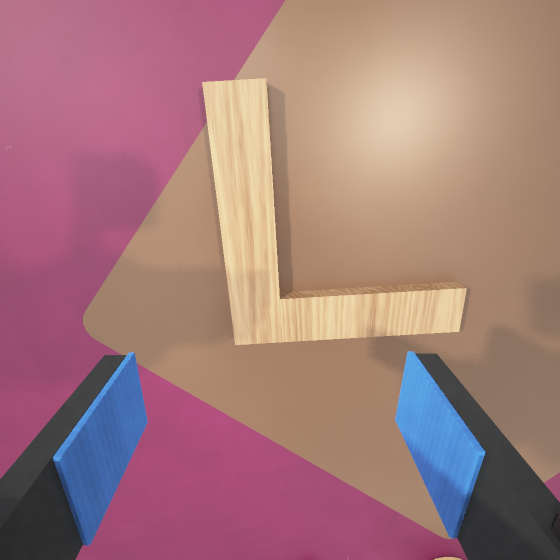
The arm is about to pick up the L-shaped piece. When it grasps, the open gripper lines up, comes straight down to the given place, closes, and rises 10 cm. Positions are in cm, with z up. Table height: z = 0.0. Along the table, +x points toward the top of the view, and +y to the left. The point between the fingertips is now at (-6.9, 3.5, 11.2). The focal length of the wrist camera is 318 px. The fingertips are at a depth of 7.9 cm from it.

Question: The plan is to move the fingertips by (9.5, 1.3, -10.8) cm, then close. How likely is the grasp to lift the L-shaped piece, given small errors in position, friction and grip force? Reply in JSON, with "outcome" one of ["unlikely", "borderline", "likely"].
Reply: {"outcome": "borderline"}

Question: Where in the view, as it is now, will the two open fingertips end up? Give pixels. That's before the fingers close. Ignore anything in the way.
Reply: (170, 55) and (312, 58)

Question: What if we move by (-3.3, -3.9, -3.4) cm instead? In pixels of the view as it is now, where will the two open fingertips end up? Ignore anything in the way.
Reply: (291, 395) and (456, 394)

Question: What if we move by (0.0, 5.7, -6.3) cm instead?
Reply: (62, 289) and (213, 289)

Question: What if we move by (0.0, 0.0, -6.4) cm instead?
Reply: (198, 287) and (345, 287)

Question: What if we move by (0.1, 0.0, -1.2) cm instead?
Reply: (157, 354) and (385, 353)

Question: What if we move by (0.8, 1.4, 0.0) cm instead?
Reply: (76, 360) and (346, 358)

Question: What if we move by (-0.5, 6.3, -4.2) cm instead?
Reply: (15, 325) and (189, 324)
